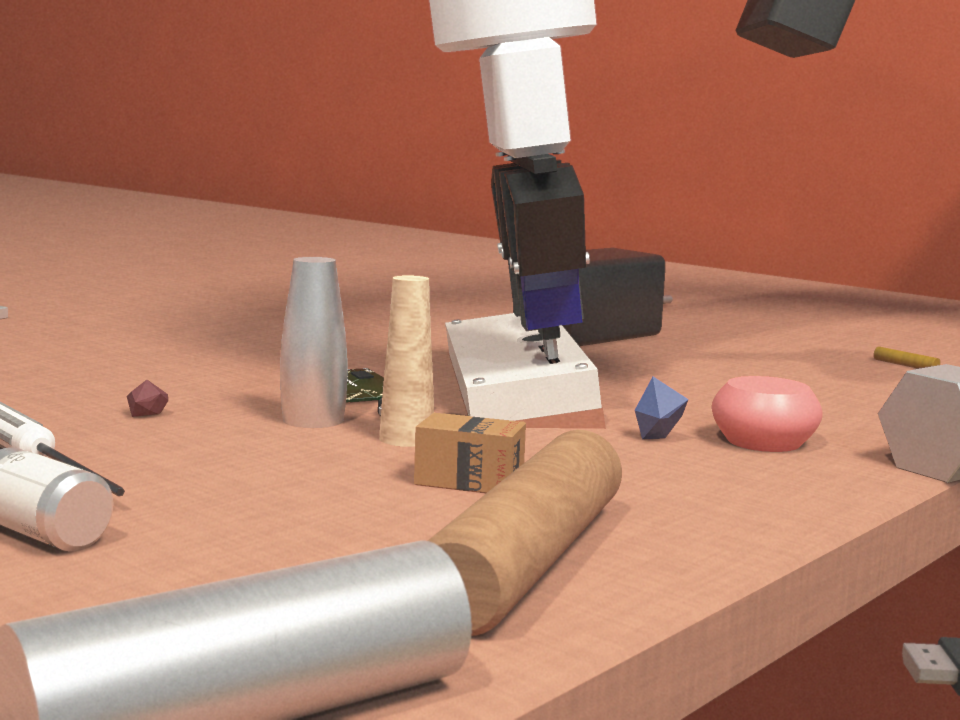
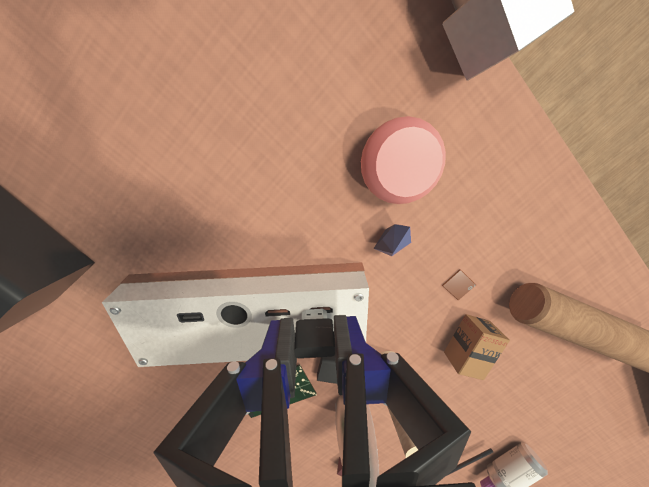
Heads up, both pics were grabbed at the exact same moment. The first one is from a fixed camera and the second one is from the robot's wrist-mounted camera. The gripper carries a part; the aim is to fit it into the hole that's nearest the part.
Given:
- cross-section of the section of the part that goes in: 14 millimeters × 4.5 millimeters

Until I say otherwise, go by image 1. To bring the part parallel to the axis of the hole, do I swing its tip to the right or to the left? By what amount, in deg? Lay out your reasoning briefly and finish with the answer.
Tip at [551, 355]
10 mm back along its center line: [549, 332]
If it were straight, that would be at [549, 332]
The difference has a component of 0.0 px to the left
At about 2.37 px/mm, that's 0.0 / 2.37 = 0.0 mm
Its rear end leans asin(0.0 / 10) = 0° that way
Final answer: 0 deg

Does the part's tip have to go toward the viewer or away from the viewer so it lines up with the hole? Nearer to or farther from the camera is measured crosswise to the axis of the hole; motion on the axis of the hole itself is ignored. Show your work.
Image 1: tip at [551, 355], hole at [553, 359]
Image 2: tip at [314, 311], hole at [320, 310]
Let g be the gap along the axis, d the offset away from image 1's camera, and s the offset to the right in image 1
s ≈ -0.4 mm
In image 1 it looks 1.8 mm out along the axis: 0.97 g + 0.22 d = 1.8
In image 2 it looks -3.5 mm across the axis (right is positive): -0.99 d + 0.11 s = -3.5
Solving: g = 1.1 mm, d = 3.5 mm
Final answer: toward

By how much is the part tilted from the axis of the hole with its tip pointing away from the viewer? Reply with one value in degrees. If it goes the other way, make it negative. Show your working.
Tip at [551, 355]
10 mm back along its center line: [549, 332]
If it were straight, that would be at [549, 332]
The difference has a component of 0.0 px away from the viewer
At about 0.48 px/mm, that's 0.0 / 0.48 = 0.0 mm
Its rear end leans asin(0.0 / 10) = 0° that way
Final answer: 0
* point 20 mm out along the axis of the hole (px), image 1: [547, 313]
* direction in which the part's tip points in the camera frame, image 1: [0.12, 0.97, 0.22]
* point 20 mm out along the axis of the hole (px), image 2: [321, 337]
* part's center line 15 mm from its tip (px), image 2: [314, 332]
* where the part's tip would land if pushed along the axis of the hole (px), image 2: [314, 310]
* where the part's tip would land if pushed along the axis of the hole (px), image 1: [552, 358]
